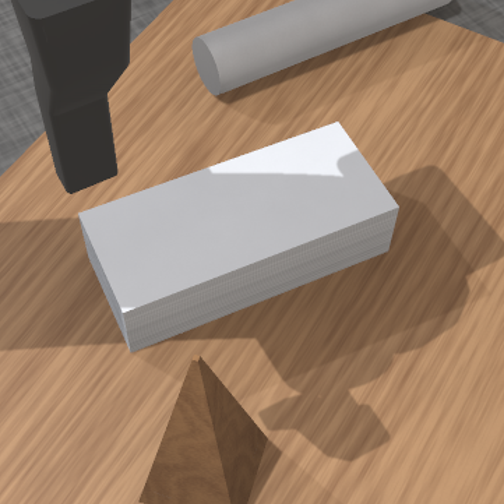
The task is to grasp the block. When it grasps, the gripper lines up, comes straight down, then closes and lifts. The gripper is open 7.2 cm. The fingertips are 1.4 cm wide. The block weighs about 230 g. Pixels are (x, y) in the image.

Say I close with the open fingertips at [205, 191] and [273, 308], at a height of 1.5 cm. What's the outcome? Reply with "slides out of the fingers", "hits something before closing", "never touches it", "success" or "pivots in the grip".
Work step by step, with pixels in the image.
Way in: clear.
The fingers overlap it by 2.0 cm from their tips.
Width at the pads: 5.5 cm
Once gripped, the pads press on it head-on.
Weight: about 230 g
Center of mass: [238, 232], 0.3 cm horizontally from the middle of where it's gripped
The pads can hold that.
Answer: success
